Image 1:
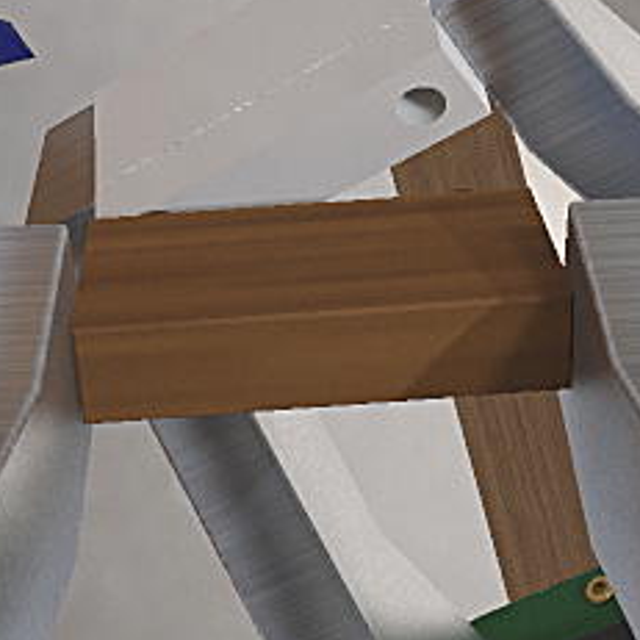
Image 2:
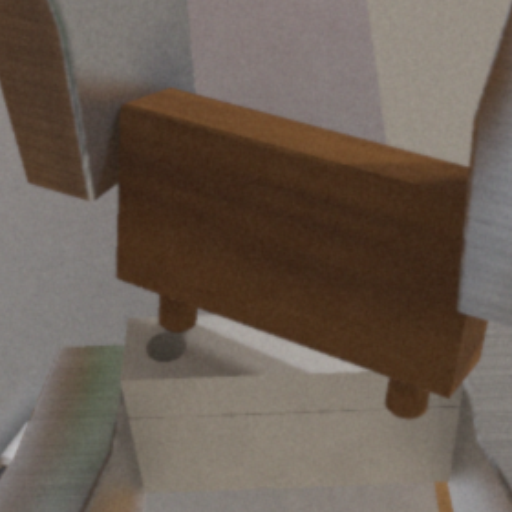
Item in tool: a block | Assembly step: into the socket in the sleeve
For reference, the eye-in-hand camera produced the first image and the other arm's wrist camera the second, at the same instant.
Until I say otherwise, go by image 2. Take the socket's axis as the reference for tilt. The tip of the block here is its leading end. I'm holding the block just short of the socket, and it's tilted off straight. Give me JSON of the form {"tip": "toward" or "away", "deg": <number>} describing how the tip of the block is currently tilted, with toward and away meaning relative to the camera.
{"tip": "toward", "deg": 18}
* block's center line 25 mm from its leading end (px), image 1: (323, 341)
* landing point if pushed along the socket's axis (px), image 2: (285, 373)
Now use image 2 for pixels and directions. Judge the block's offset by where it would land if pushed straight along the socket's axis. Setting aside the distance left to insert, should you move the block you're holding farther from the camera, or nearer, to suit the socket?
Farther
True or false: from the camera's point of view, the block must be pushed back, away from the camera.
True
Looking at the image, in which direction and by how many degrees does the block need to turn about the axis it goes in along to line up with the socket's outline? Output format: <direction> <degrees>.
counterclockwise 31
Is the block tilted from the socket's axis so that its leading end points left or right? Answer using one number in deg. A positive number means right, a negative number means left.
-8
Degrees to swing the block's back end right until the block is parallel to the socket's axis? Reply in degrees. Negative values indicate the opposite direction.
-8
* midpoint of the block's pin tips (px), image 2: (285, 365)
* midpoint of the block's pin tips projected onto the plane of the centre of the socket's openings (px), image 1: (308, 208)
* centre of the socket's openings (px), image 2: (292, 342)
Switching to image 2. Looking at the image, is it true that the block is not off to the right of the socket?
Yes
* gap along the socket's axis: 1 mm
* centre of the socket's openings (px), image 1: (289, 177)
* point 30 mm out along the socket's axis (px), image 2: (284, 146)
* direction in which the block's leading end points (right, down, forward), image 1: [-0.04, -0.40, 0.91]
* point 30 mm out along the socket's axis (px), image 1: (320, 410)
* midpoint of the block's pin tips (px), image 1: (309, 217)
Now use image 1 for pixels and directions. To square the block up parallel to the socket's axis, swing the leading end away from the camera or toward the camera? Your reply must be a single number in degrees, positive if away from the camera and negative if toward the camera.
-19
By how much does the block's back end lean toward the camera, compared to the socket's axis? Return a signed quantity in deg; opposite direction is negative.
19
